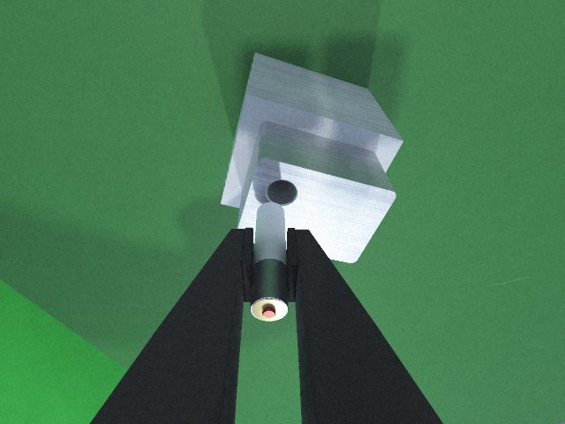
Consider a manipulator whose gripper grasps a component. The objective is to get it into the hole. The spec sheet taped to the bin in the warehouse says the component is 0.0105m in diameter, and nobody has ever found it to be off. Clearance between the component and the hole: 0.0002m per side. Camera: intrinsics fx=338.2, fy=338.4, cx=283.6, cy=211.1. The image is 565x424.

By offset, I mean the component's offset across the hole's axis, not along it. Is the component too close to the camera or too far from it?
Too far

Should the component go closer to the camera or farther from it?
Closer

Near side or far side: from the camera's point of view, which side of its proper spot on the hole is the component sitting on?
Far side

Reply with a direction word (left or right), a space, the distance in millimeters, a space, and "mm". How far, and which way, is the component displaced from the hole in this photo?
left 4.2 mm
